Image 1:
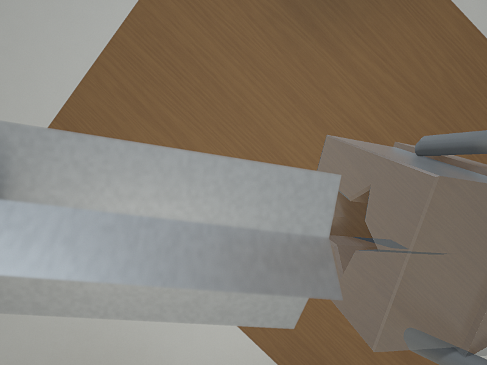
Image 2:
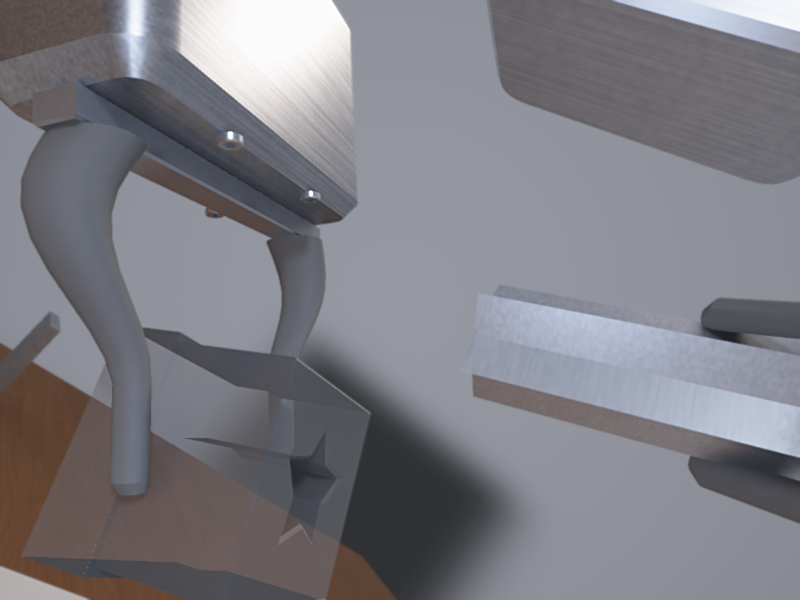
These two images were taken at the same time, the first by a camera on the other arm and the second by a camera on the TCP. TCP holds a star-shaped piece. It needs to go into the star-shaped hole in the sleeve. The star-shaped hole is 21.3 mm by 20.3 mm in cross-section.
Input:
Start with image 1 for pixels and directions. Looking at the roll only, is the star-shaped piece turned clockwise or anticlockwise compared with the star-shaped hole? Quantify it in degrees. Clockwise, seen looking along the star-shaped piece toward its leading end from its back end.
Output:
3° clockwise
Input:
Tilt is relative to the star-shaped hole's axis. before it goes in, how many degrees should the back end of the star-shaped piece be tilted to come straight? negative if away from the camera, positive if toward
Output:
+7°
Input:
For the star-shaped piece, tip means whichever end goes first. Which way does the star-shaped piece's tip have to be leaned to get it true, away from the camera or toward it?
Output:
Away
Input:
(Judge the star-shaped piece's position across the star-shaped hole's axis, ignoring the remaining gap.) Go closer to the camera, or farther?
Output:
Farther.
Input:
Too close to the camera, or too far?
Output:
Too close.
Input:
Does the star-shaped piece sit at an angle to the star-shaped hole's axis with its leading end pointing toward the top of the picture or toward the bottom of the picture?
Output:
Down
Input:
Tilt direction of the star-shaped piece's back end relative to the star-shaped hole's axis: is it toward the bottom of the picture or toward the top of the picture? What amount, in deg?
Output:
2° up
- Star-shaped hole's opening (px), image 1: [345, 226]
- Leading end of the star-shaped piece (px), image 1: [306, 243]
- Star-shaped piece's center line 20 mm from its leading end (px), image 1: [142, 225]
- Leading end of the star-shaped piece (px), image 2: [482, 337]
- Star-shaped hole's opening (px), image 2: [312, 489]
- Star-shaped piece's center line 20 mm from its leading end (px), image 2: [601, 365]
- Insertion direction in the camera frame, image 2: [-0.93, -0.08, 0.36]
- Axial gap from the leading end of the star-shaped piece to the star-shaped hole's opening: 28.8 mm
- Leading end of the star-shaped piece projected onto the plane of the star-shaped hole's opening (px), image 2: [334, 322]
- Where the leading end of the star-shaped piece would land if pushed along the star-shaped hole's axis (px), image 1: [470, 253]
